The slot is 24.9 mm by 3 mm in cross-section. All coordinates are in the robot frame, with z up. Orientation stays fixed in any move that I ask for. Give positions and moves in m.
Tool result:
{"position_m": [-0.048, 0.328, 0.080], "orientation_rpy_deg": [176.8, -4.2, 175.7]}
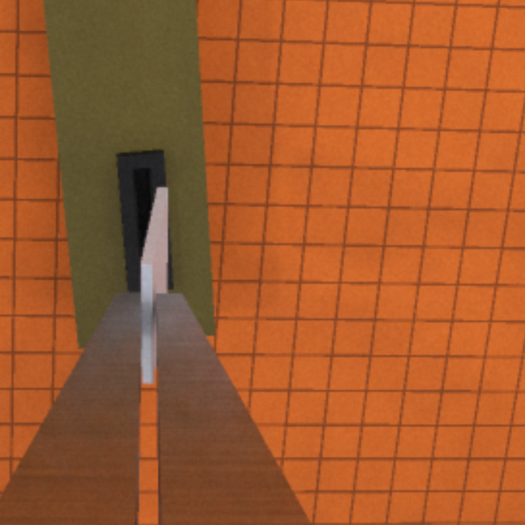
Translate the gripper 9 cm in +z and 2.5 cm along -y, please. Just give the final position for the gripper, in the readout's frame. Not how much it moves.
[-0.048, 0.303, 0.170]
